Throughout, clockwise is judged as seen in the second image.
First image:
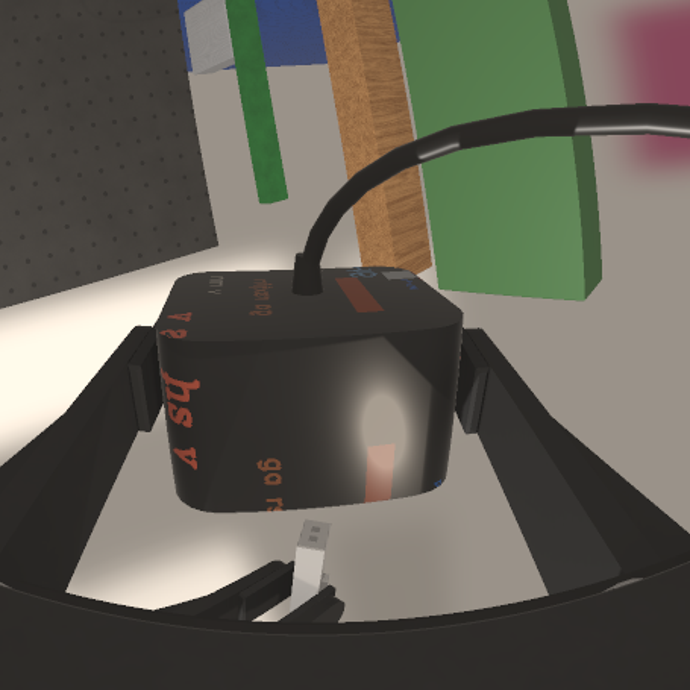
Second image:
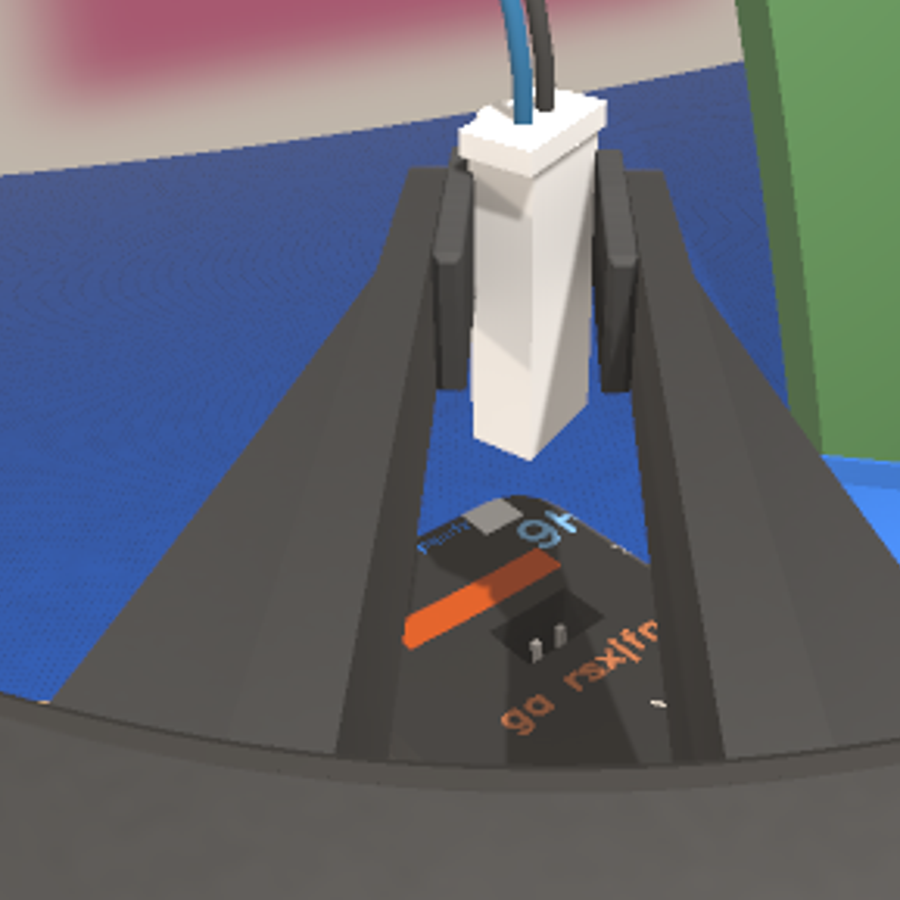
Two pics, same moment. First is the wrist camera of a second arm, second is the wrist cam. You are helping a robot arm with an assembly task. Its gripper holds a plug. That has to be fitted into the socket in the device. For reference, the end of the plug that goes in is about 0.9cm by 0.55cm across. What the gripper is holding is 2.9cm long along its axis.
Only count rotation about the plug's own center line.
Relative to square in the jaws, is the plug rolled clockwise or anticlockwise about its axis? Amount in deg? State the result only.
Clockwise, 31.9 deg
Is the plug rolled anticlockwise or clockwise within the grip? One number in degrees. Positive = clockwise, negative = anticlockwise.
31.9
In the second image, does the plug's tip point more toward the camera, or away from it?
Away
